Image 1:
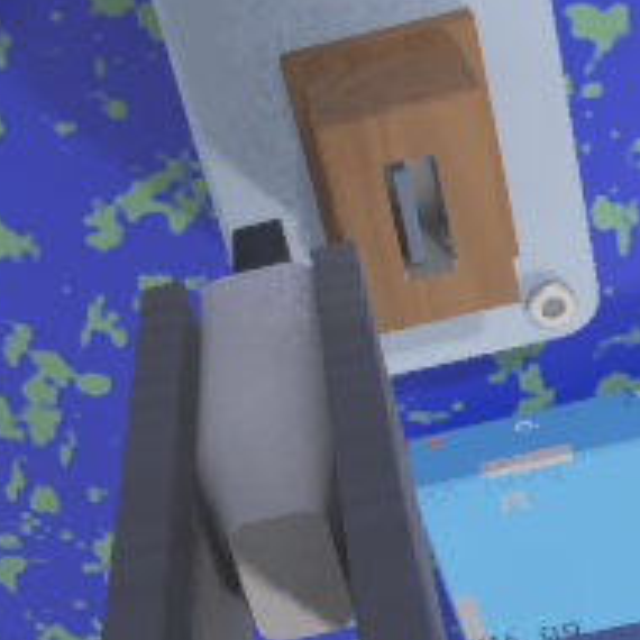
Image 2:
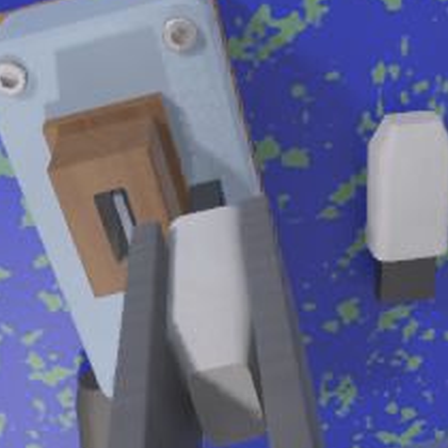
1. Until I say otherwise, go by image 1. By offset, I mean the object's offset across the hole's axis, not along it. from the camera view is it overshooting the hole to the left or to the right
to the left
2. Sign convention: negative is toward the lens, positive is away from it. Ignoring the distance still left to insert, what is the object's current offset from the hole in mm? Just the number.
1.2
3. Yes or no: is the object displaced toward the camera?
No
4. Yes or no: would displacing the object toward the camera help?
Yes
